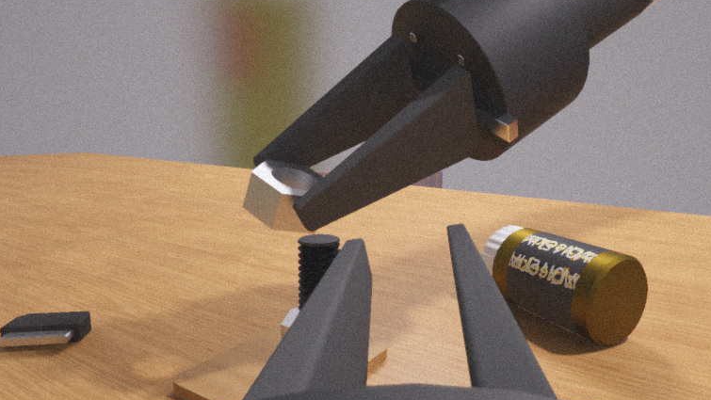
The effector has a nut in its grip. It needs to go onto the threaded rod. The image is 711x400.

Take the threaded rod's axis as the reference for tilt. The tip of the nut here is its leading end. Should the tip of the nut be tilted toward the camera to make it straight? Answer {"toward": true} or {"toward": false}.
{"toward": true}
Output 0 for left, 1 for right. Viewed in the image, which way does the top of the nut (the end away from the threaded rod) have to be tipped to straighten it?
0
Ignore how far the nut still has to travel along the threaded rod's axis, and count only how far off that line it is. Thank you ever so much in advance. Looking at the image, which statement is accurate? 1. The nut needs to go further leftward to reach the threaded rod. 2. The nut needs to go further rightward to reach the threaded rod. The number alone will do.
2
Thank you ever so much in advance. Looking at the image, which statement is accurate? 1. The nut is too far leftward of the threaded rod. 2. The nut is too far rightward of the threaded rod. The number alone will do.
1
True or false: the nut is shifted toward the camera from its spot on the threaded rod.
True
